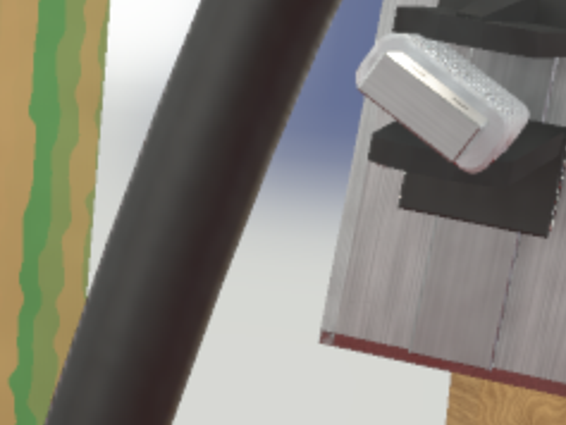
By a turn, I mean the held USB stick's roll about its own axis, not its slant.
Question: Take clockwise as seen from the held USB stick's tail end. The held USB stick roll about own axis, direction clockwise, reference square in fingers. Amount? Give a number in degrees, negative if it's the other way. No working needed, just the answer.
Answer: -26
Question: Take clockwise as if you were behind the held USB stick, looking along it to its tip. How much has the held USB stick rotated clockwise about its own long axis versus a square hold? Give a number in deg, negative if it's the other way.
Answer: -26
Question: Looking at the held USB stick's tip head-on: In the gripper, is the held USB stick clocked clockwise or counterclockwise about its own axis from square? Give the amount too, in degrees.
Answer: clockwise, 26°
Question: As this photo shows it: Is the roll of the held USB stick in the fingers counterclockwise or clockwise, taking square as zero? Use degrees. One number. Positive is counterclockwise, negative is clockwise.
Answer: -26
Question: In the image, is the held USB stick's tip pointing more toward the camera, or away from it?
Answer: toward
